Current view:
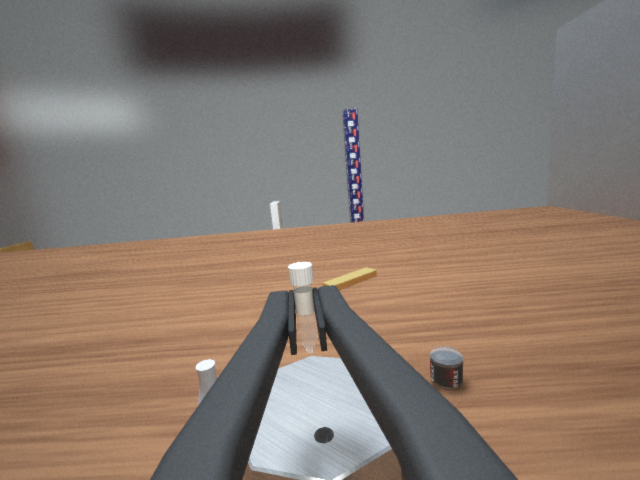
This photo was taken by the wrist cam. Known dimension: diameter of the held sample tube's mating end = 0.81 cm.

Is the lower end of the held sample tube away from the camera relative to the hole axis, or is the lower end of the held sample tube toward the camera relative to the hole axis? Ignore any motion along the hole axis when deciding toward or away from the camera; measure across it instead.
Away
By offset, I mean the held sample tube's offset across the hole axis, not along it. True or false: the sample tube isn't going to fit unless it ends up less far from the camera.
True
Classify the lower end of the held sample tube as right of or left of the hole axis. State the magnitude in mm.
2.4 mm left
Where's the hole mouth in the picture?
[324, 434]
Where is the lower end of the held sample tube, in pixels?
[310, 352]
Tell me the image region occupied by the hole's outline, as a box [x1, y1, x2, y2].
[313, 427, 334, 443]
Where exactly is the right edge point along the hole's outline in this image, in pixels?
[334, 433]
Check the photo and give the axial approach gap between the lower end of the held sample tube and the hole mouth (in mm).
38.9
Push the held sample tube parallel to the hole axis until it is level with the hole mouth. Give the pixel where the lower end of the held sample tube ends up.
[317, 425]
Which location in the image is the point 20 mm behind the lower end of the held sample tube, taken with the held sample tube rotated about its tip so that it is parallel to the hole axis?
[305, 311]
